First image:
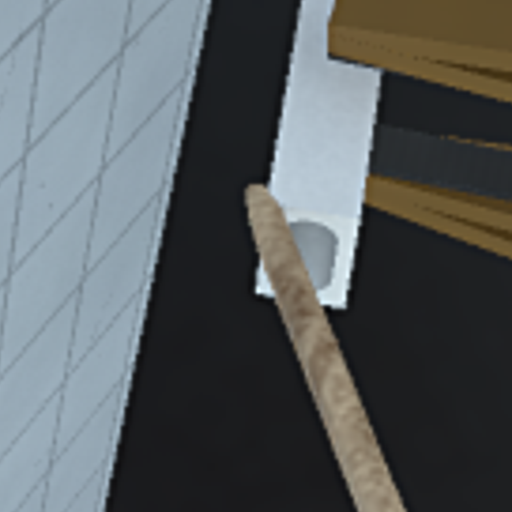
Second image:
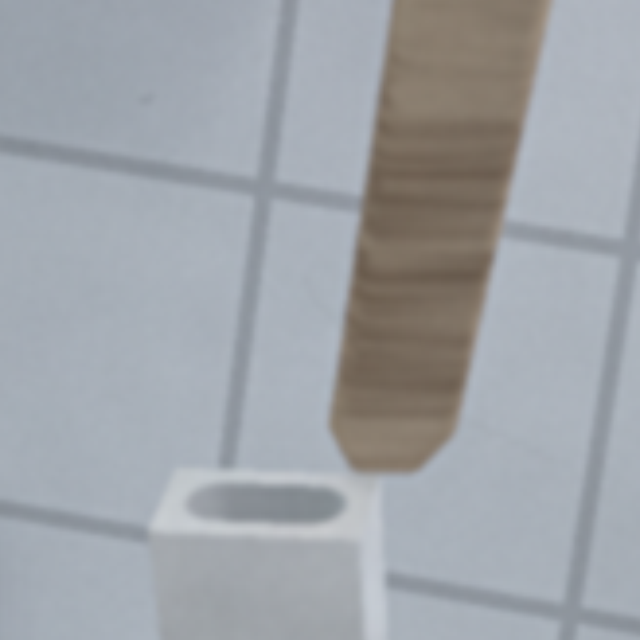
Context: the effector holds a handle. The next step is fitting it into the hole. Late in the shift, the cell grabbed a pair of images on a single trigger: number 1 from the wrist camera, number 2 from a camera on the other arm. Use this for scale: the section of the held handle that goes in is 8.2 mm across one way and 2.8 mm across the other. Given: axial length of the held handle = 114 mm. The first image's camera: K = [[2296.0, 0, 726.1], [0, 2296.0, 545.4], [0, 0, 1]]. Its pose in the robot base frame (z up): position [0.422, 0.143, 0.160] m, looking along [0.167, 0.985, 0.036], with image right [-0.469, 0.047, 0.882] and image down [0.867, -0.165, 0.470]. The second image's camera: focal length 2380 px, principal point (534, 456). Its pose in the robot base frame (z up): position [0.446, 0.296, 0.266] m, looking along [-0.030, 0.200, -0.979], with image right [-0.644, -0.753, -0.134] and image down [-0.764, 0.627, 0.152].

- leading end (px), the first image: (259, 205)
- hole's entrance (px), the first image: (306, 257)
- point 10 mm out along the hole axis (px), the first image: (291, 353)
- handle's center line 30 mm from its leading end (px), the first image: (363, 467)
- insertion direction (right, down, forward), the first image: [0.04, -0.87, 0.50]
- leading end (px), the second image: (385, 463)
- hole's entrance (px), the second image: (266, 503)
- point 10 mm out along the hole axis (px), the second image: (255, 360)
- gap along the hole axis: 0.7 mm
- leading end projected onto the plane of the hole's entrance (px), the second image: (386, 472)
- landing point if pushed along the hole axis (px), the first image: (260, 199)

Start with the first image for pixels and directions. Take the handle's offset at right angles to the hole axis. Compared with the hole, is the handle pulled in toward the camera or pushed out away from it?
Pulled in

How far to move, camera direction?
6.8 mm away from the camera.

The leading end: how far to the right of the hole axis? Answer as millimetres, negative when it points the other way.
-4.5

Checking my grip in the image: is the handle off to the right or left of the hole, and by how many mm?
Left, 4.5 mm

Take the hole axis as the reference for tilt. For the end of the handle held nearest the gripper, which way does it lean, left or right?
right

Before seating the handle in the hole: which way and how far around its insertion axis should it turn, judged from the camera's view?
clockwise 15°

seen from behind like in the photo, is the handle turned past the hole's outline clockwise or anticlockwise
anticlockwise

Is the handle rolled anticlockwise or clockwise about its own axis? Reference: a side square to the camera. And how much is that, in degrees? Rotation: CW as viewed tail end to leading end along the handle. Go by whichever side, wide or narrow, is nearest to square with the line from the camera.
clockwise, 4°

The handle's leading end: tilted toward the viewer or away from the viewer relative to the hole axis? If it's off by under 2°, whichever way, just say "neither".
away

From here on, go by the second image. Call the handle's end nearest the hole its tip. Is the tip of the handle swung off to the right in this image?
No.

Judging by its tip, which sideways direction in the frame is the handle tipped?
Left
